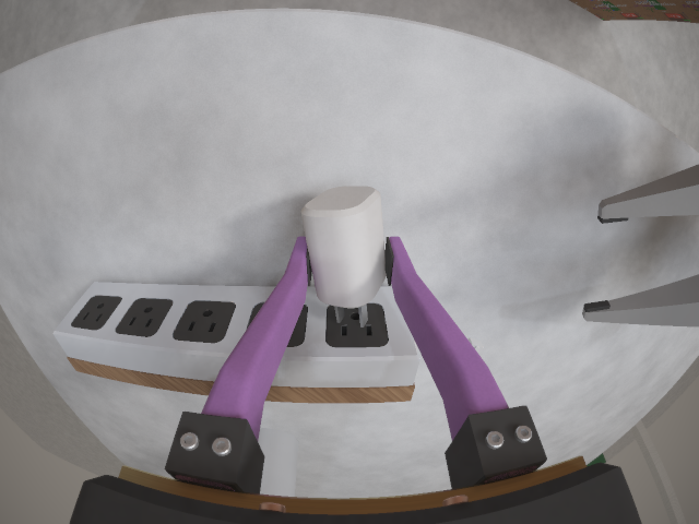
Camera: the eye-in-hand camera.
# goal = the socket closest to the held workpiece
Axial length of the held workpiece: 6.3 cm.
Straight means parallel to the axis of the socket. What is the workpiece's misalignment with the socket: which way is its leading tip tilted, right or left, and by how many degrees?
Right, 8 degrees
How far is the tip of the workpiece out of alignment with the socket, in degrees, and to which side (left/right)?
8 degrees, right
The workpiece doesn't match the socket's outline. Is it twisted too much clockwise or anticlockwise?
clockwise
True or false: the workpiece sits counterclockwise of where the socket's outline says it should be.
False.
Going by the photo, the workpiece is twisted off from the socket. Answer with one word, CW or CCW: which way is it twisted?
CW
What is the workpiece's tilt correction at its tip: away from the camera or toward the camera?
The tip needs 4° away from the camera.
